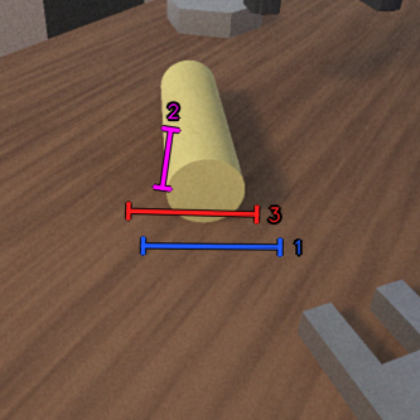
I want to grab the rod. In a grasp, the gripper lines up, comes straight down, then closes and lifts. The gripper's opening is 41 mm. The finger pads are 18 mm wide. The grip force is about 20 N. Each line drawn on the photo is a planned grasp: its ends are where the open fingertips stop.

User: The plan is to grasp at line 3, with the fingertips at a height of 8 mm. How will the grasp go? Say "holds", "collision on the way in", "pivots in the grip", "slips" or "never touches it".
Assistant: holds
